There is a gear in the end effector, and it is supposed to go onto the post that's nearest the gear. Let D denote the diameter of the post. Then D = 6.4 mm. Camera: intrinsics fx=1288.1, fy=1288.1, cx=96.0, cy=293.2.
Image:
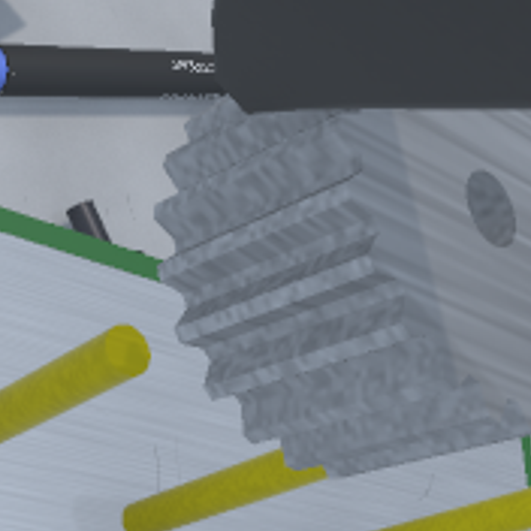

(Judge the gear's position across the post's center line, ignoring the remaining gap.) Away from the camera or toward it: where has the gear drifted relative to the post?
Toward it
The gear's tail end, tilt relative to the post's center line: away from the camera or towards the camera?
away
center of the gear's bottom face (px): (303, 280)
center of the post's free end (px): (128, 350)
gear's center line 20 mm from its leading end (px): (481, 212)
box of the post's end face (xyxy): [105, 323, 150, 376]
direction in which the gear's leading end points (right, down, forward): [-0.63, 0.28, 0.72]
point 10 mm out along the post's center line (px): (181, 321)
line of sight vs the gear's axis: 52°
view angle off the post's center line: 42°
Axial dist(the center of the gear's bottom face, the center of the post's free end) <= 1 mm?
no
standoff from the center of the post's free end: 31 mm
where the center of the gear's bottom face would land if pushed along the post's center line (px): (112, 376)
